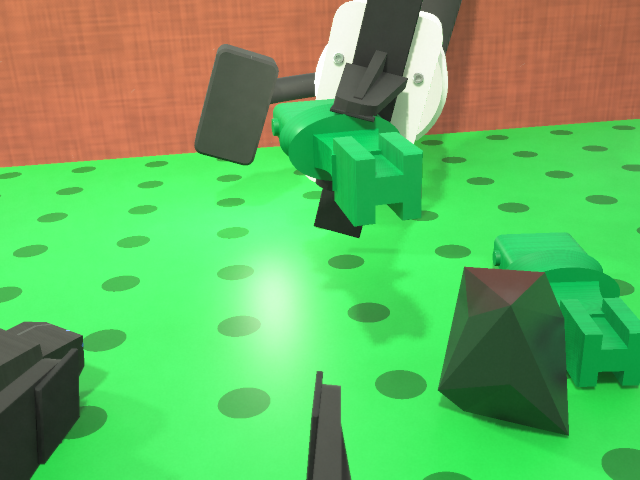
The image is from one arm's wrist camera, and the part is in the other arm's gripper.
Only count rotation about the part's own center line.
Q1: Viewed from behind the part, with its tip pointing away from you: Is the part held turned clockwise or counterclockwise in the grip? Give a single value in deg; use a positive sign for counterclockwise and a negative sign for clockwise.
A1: -15

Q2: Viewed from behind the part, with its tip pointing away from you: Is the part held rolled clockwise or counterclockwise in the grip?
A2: Clockwise

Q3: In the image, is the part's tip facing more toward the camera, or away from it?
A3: Toward
